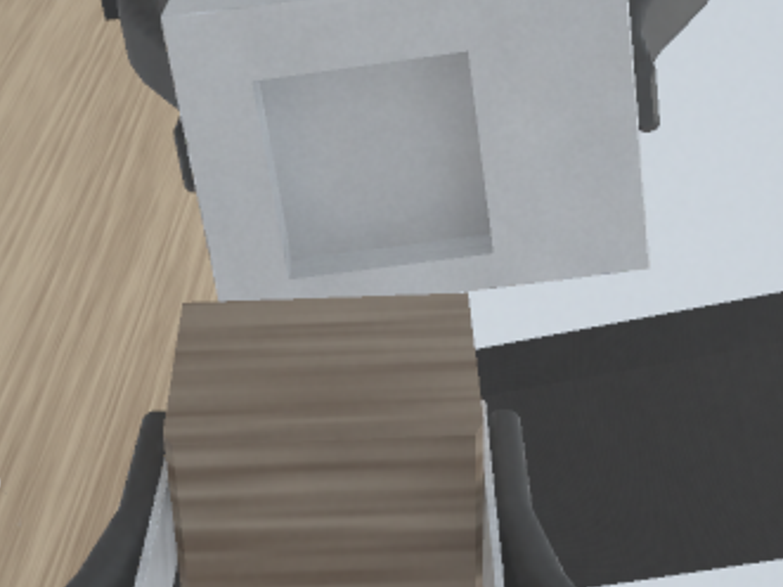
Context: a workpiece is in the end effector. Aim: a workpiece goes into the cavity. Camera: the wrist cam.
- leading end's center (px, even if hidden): [331, 412]
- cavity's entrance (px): [375, 169]
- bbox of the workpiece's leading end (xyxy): [191, 296, 460, 519]
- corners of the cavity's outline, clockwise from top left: [251, 81], [468, 51], [493, 253], [288, 279]
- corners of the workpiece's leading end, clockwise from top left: [191, 305], [459, 296], [460, 511], [213, 519]
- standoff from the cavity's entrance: 61.5 mm
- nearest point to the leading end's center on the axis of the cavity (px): [360, 389]
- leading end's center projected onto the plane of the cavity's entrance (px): [353, 187]

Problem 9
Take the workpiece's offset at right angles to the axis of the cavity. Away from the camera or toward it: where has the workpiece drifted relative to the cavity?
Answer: Away from it

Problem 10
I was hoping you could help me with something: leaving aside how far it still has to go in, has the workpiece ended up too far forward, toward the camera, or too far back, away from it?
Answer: back

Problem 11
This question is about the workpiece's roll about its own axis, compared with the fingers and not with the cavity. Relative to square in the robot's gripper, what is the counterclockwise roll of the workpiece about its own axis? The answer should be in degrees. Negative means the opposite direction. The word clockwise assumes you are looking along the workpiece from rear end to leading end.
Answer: 1.3

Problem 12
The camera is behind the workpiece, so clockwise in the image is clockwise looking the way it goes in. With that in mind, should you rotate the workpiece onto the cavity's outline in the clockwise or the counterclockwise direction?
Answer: Rotate it in the counterclockwise direction.

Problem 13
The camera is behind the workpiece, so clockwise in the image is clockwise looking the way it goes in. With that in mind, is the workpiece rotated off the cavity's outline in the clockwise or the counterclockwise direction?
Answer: It's rotated off in the clockwise direction.

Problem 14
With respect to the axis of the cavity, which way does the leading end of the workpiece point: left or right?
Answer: left

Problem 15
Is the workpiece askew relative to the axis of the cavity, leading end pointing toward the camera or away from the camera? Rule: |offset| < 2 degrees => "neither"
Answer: toward

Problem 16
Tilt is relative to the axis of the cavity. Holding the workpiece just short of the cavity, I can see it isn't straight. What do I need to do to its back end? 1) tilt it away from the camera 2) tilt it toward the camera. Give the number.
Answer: 2
